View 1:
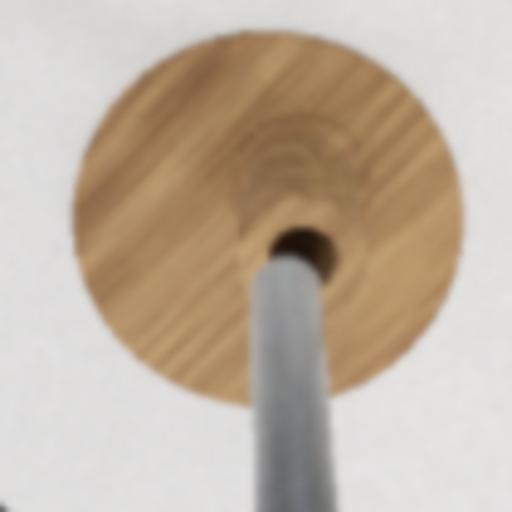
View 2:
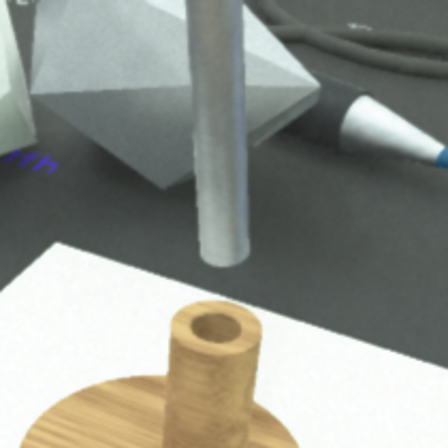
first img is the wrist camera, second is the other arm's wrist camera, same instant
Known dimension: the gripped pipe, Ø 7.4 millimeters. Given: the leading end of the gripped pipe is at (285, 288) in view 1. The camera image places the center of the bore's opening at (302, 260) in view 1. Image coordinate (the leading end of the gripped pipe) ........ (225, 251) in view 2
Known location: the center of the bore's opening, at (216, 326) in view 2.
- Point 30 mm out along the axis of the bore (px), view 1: (306, 362)
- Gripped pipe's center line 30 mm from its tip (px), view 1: (293, 445)
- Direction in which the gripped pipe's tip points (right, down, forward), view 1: [-0.08, -0.45, 0.89]
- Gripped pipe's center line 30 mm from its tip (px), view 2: (216, 62)
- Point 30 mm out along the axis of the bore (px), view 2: (233, 149)
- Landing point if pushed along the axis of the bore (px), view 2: (218, 318)
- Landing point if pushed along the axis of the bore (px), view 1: (285, 252)

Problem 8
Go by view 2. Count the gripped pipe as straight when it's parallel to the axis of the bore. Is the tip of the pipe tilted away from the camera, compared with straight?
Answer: Yes

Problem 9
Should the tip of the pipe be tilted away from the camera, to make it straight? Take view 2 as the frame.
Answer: No

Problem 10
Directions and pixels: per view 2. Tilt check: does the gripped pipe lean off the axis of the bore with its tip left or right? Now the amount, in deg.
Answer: Right, 6.9°

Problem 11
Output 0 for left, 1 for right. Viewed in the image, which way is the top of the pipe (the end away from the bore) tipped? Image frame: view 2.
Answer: 0

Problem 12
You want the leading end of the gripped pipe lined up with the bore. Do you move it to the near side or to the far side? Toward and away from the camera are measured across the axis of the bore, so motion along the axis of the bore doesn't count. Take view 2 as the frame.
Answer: Near side

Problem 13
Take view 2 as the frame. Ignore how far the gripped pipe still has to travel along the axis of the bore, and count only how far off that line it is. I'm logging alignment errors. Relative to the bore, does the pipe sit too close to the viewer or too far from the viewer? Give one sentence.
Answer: It sits too far from the viewer.

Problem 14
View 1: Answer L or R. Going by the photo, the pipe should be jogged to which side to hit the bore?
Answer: R

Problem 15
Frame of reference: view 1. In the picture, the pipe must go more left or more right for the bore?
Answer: More right
